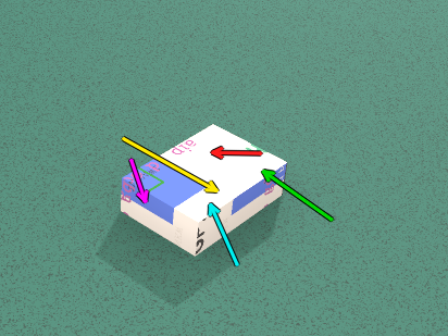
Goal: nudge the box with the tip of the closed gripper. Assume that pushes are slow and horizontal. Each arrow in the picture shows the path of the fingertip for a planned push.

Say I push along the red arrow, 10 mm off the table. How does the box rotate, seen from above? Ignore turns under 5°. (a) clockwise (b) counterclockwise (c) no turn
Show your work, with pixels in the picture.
The push goes from (260, 153) to (212, 152).
In the picture, it goes mostly left.
The center of mass is at (204, 186).
The push's line passes above the center of mass.
Pushing left, above the center of mass, turns it counterclockwise.
Answer: b
